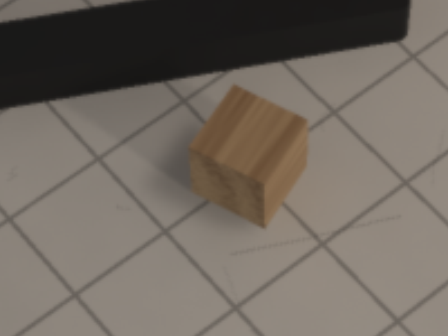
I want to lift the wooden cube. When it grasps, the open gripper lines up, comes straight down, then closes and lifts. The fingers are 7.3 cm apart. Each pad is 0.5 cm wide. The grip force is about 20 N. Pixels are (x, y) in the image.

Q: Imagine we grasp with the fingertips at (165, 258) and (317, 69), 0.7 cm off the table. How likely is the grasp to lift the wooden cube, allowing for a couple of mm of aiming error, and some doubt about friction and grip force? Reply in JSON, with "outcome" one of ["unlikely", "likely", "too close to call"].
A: {"outcome": "likely"}
